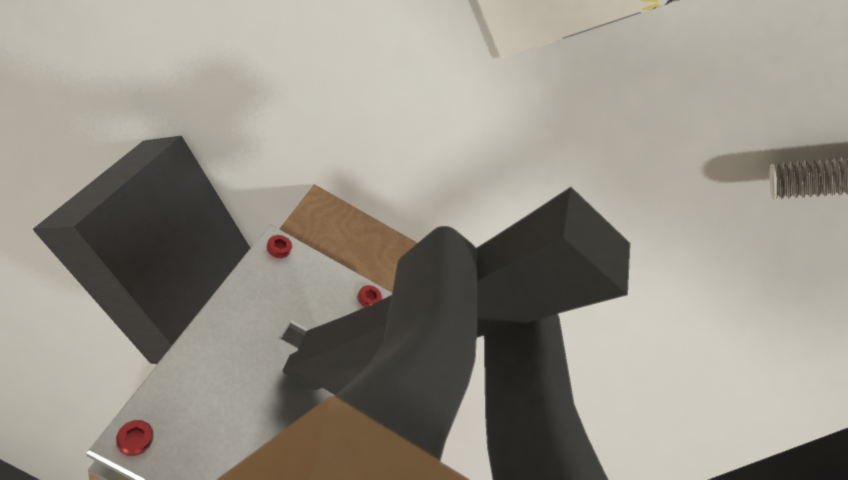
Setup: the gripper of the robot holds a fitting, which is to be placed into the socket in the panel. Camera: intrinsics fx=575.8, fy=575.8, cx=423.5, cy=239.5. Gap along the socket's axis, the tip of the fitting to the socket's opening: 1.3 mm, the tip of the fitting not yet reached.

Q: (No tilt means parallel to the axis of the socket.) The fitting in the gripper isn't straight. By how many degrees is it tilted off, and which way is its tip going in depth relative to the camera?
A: 3°, tip away from the camera
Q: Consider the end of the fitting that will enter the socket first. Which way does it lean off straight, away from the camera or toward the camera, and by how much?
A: Away from the camera, 3°
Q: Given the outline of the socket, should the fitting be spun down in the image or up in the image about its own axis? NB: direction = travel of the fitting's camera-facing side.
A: Up
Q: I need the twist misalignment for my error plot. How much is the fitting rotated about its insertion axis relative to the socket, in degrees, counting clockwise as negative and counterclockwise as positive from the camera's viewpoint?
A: 6°
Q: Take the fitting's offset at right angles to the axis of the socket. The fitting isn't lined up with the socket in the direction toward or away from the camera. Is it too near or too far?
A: Too near
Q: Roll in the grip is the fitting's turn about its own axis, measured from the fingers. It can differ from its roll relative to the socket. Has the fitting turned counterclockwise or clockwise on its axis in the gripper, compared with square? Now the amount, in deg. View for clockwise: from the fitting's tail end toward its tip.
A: 0 deg
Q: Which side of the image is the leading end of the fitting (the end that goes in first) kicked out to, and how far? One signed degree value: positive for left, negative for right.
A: 18°
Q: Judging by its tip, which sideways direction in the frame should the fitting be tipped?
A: Right
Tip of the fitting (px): (298, 374)
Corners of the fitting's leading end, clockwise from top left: (288, 360), (314, 376), (308, 388), (282, 372)
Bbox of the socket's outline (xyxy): [280, 321, 328, 358]
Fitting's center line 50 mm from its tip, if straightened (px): (373, 238)
